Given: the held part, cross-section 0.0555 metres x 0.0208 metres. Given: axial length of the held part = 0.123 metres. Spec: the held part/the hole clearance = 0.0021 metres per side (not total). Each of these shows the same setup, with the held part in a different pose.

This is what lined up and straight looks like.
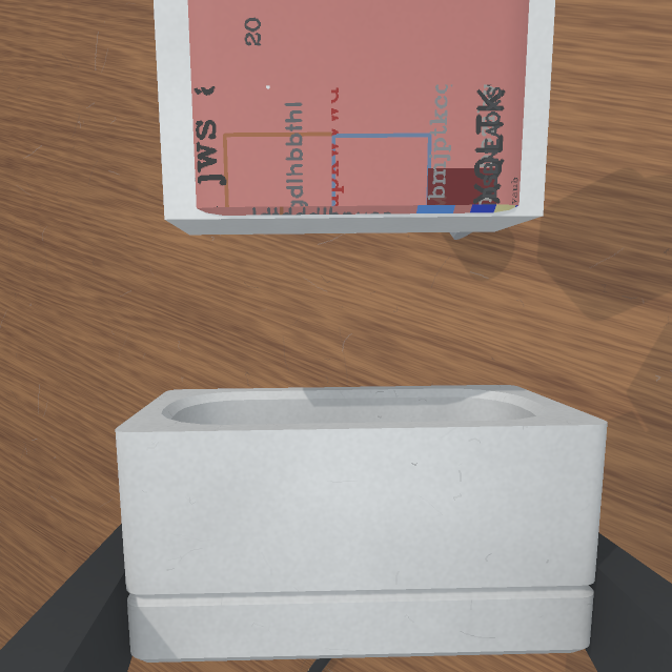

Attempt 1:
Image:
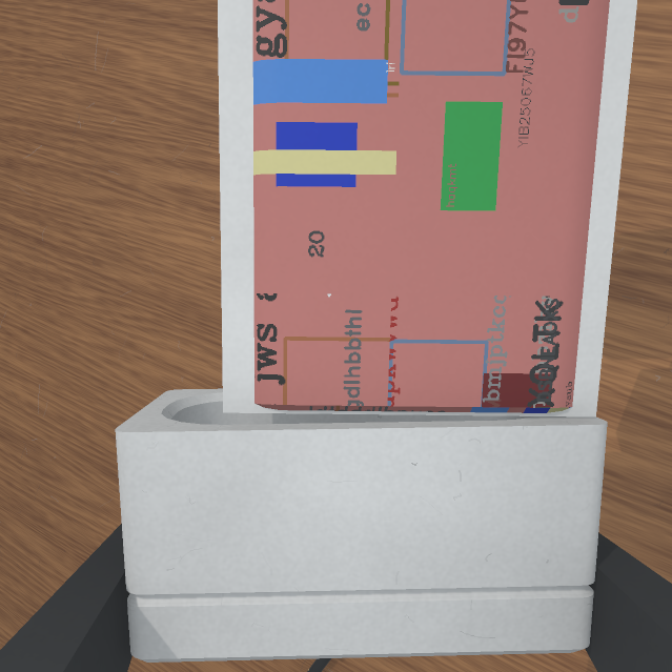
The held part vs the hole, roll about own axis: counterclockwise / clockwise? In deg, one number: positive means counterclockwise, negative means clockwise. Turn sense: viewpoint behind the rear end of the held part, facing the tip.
-1.4
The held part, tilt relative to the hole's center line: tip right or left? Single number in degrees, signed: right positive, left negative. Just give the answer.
-1.3

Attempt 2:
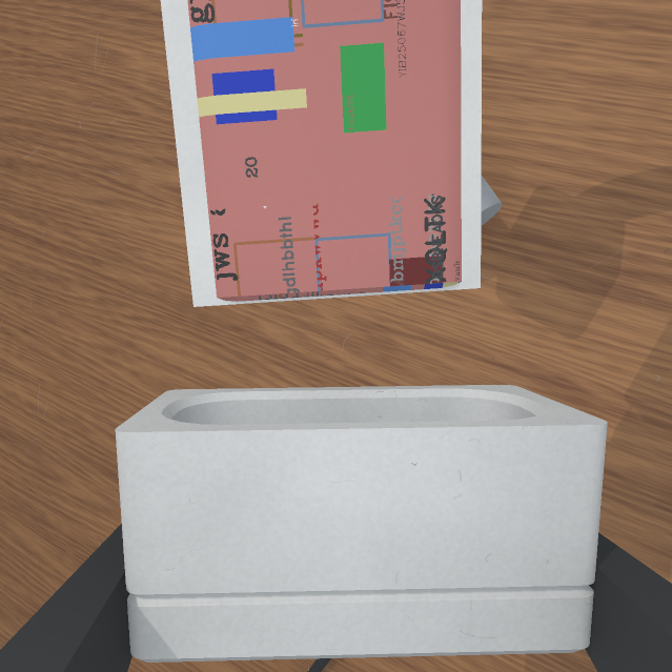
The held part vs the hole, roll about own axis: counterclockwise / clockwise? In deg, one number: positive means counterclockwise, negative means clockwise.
-2.0
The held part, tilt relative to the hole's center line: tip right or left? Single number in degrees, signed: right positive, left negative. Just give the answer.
+2.8
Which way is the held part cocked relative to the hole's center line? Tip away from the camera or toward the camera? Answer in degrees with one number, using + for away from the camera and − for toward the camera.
+3.3

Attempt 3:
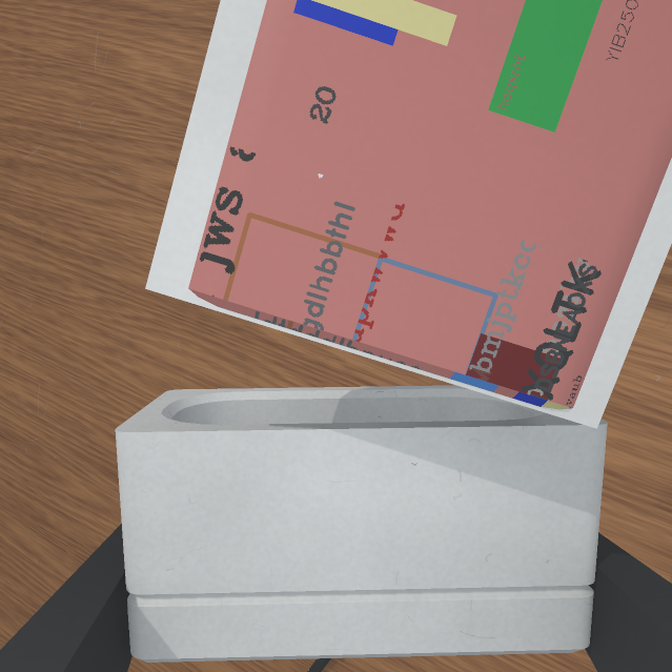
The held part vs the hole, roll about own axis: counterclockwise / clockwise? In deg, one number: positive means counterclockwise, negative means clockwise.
-1.2
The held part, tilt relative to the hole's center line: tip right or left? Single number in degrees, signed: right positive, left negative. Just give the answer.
-17.7
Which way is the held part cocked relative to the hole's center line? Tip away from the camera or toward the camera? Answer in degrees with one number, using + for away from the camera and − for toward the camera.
-2.3

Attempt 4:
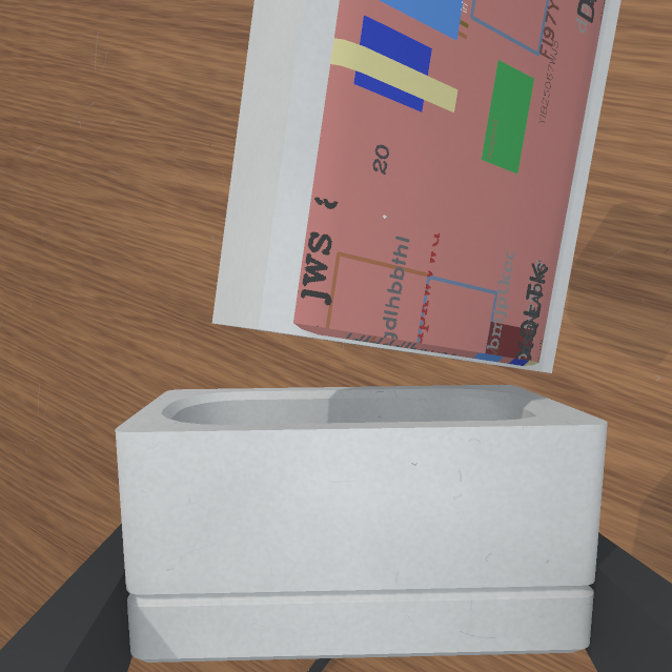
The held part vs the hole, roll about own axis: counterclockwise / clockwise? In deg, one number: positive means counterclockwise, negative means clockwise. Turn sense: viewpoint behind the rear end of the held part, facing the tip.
+25.8
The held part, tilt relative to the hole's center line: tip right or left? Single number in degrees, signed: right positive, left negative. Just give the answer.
-8.4
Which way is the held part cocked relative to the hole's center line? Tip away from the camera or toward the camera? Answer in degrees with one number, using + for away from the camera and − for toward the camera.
-5.4

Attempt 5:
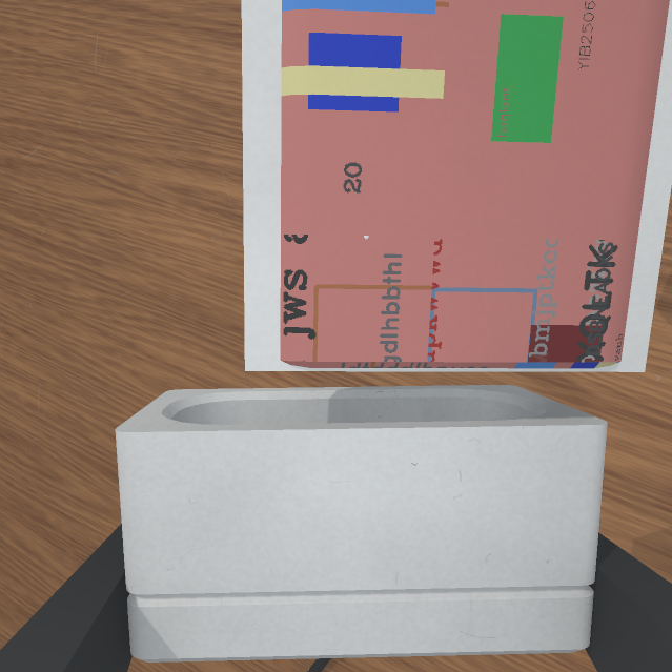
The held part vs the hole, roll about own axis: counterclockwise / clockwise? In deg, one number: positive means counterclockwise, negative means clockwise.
+2.3
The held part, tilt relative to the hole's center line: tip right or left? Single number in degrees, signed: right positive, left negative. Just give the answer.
-1.8
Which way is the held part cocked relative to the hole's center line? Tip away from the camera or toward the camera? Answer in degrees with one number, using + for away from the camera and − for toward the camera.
+2.3

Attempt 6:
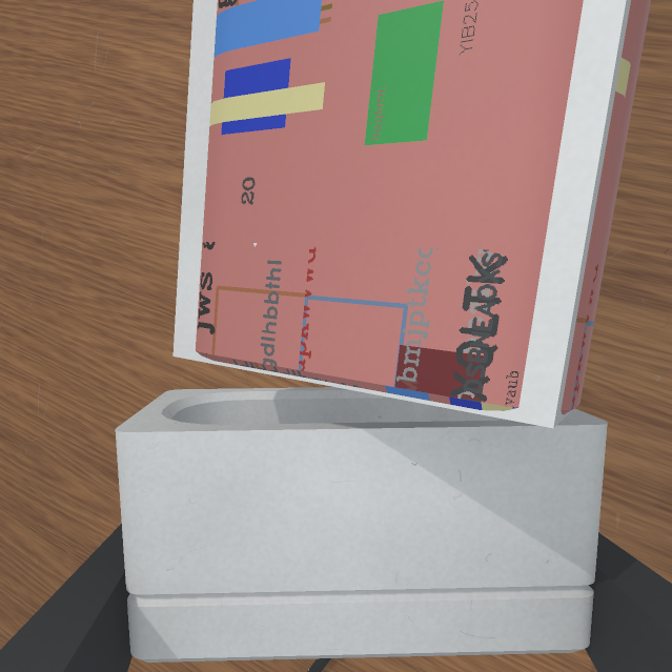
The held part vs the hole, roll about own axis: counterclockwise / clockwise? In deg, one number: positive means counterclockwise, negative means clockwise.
-34.2
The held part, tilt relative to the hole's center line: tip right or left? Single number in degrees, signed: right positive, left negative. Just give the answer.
-6.0
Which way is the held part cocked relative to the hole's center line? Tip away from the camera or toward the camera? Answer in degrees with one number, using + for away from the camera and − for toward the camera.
-0.9

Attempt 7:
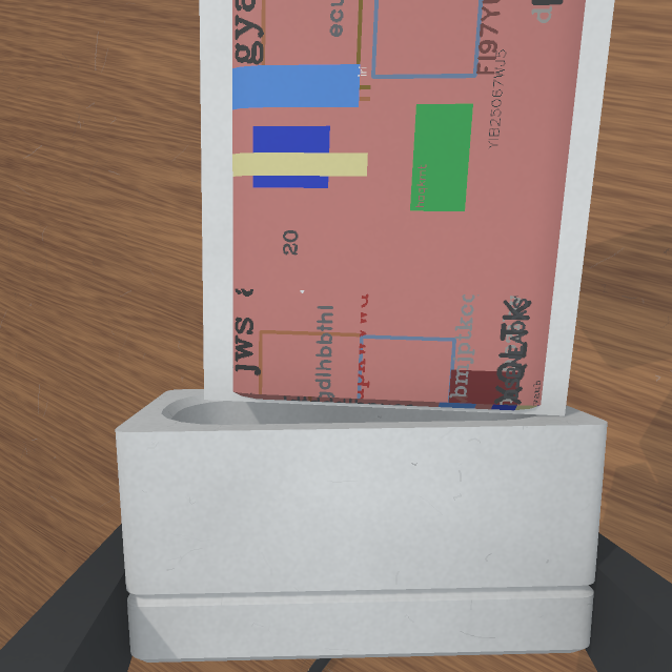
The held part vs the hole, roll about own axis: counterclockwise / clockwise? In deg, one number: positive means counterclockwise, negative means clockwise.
-6.6
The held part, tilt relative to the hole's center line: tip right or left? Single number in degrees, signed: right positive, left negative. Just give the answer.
-2.2
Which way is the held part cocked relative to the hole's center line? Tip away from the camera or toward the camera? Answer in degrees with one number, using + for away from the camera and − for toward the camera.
+1.6
